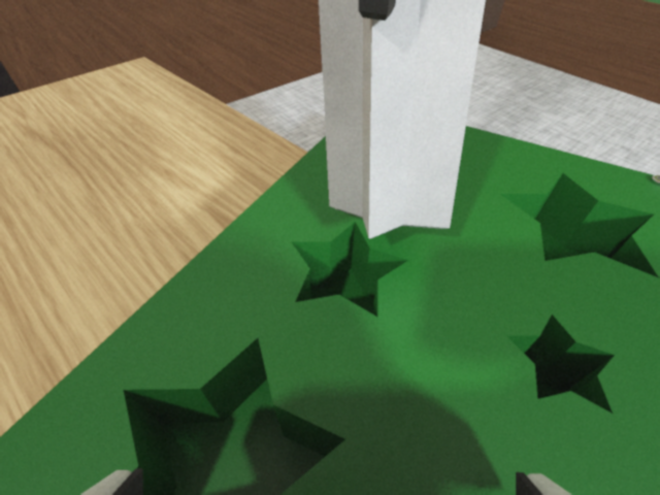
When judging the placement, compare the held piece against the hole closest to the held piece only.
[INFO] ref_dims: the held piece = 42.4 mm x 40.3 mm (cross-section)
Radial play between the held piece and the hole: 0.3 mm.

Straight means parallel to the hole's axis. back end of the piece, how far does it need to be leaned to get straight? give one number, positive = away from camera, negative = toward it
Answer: -14°
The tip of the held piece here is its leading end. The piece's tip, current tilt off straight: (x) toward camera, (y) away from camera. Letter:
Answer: x
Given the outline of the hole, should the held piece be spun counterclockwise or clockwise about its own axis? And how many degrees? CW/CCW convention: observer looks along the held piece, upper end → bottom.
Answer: Clockwise, 21°
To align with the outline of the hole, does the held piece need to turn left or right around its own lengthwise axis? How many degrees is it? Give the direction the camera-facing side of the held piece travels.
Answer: Left, 21°
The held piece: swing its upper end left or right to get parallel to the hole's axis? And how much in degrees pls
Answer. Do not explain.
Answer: Right, 6°
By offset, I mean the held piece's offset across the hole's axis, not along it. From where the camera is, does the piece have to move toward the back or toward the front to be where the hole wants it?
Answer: front
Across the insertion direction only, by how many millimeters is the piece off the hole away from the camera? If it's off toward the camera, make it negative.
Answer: +18.0 mm
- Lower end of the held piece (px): (391, 210)
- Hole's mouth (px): (345, 265)
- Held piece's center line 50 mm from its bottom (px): (400, 51)
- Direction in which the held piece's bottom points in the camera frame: [0.05, 0.84, 0.55]
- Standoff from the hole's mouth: 12.1 mm
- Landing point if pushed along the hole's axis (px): (387, 234)
